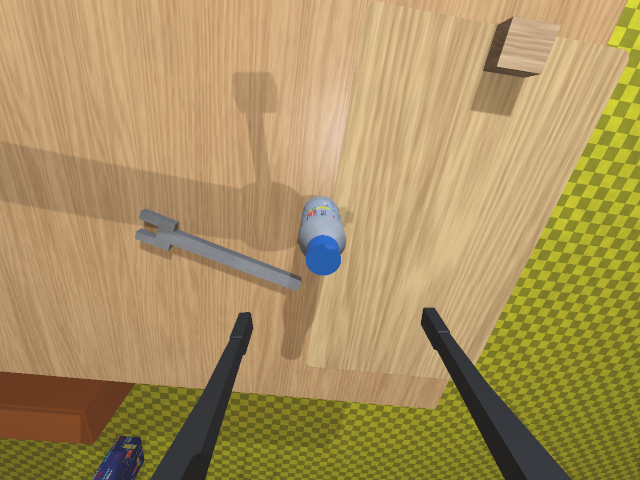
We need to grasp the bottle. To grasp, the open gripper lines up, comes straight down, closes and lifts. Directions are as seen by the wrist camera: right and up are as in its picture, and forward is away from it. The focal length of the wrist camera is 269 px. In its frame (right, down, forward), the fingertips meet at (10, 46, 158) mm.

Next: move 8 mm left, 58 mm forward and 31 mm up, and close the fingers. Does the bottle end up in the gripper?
Yes.
